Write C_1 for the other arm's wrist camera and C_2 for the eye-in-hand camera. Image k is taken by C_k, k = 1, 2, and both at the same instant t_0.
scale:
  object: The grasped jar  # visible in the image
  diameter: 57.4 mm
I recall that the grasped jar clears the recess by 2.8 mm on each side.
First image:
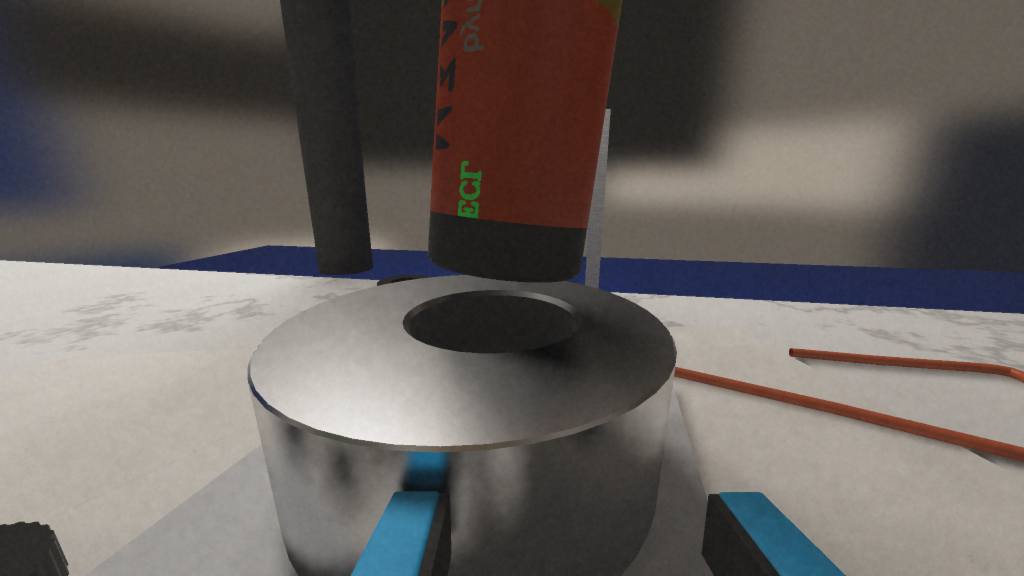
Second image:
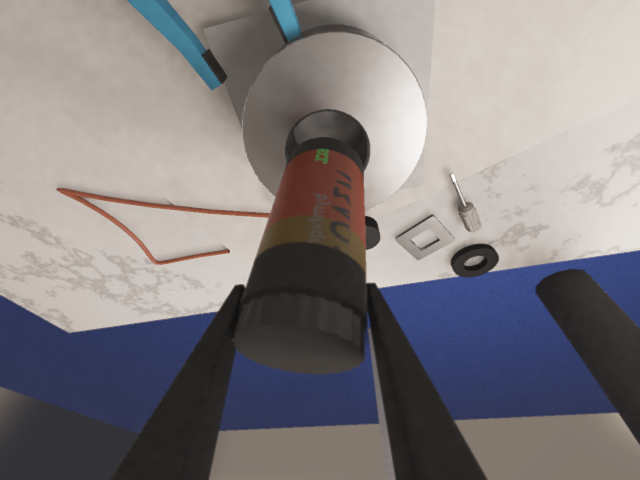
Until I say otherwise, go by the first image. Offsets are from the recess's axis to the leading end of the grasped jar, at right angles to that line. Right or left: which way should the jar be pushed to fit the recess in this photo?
It should be pushed to the left.
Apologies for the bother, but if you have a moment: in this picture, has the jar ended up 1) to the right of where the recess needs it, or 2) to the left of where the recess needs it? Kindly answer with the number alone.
1
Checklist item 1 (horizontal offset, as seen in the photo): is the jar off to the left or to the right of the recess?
Right
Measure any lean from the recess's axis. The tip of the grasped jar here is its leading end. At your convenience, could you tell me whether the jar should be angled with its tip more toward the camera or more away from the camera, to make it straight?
Away
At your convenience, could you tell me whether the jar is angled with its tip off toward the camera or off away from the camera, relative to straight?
Toward
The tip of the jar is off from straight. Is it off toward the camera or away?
toward
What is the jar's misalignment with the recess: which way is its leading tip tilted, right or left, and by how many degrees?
Left, 6 degrees
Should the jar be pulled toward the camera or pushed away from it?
pulled
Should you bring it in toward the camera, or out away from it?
In toward the camera
